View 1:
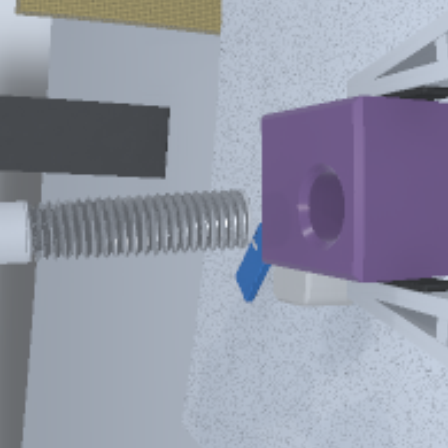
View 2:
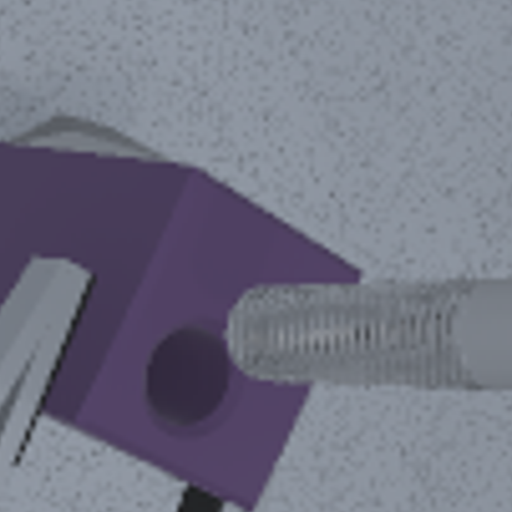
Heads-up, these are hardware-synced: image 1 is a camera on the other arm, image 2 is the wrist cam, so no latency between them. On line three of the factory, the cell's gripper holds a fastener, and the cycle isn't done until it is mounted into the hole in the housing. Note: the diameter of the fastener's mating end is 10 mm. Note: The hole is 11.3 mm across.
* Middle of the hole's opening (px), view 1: (320, 206)
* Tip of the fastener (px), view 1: (243, 218)
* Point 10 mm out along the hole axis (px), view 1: (268, 207)
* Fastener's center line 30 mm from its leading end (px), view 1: (62, 229)
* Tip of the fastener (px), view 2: (262, 333)
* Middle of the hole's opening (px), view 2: (194, 378)
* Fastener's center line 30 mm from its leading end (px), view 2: (454, 334)
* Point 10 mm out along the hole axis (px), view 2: (244, 396)
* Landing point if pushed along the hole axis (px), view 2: (207, 317)
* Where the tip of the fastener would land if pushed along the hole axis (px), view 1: (298, 217)

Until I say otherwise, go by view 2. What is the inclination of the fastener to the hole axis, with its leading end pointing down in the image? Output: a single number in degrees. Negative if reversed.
9

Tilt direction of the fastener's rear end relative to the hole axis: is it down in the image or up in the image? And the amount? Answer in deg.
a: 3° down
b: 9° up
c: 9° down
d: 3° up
b
